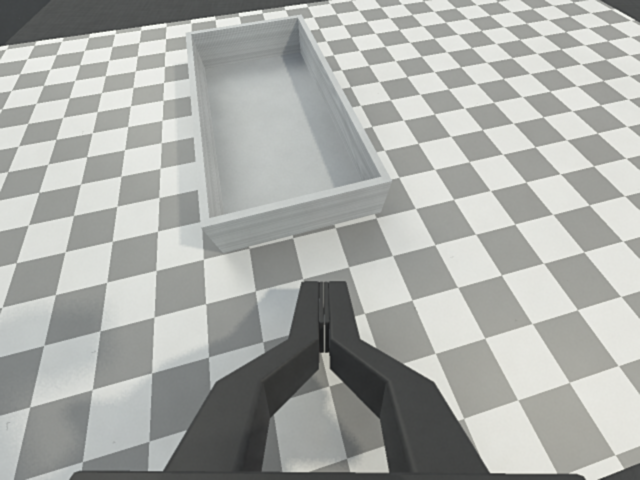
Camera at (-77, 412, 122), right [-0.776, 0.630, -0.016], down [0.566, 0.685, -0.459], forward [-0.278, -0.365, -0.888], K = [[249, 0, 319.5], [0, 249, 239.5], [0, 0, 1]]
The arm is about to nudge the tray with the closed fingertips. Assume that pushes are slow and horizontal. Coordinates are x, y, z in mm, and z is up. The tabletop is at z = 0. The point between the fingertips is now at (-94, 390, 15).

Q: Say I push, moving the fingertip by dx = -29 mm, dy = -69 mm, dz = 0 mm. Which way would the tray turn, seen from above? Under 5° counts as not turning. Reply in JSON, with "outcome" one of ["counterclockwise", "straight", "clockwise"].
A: {"outcome": "straight"}

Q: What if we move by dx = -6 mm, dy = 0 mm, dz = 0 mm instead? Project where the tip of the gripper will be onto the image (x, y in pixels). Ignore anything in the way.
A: (335, 286)
